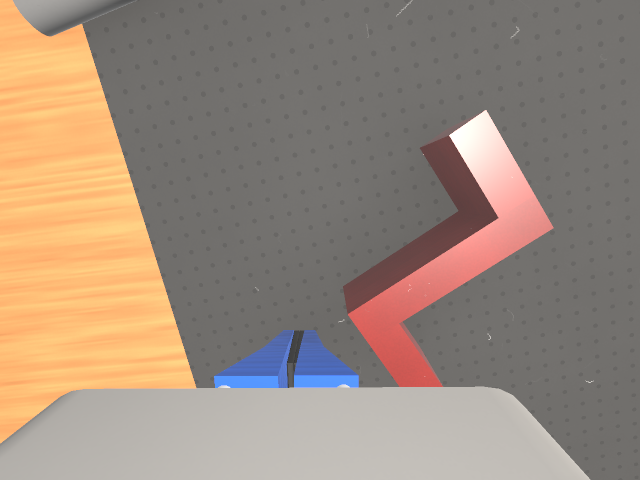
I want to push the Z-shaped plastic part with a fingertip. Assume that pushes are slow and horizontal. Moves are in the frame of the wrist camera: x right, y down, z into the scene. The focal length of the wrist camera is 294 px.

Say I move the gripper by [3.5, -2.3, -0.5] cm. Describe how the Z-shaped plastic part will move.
It slides along with almost no turn.

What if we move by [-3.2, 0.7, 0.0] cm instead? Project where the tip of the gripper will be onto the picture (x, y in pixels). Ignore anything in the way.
[230, 362]

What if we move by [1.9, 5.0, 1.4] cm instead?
[339, 436]

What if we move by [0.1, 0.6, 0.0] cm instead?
[301, 359]

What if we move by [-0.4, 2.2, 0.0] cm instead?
[290, 393]
